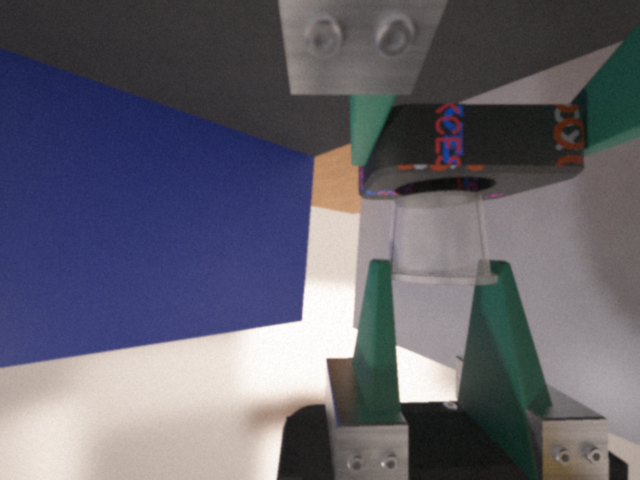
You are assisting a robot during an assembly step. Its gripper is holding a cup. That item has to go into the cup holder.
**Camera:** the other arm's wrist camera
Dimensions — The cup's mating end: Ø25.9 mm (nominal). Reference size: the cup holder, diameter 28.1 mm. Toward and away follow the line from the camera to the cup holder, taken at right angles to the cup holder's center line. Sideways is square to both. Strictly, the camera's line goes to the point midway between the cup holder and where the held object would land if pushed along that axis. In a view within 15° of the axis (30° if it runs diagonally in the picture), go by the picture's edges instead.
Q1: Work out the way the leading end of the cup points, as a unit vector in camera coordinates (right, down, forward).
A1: [0.00, -1.00, 0.03]

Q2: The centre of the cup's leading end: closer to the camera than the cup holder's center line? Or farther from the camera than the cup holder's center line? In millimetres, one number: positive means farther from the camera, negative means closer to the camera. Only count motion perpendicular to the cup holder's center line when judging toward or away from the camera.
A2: 4

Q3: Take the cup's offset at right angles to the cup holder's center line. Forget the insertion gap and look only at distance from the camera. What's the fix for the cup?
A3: Move it toward the camera.

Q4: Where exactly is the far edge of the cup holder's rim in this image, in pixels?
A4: (441, 196)

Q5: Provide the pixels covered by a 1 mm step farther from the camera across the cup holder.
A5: 0.7

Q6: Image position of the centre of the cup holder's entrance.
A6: (441, 188)

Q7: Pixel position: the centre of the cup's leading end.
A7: (434, 199)

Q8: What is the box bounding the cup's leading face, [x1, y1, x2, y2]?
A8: [393, 191, 481, 206]

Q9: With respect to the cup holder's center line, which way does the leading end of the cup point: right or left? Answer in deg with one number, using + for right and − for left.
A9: -1

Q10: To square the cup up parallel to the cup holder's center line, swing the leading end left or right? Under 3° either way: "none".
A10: none

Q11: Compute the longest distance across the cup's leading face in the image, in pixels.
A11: 88

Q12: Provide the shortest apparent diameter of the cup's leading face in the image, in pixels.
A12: 14
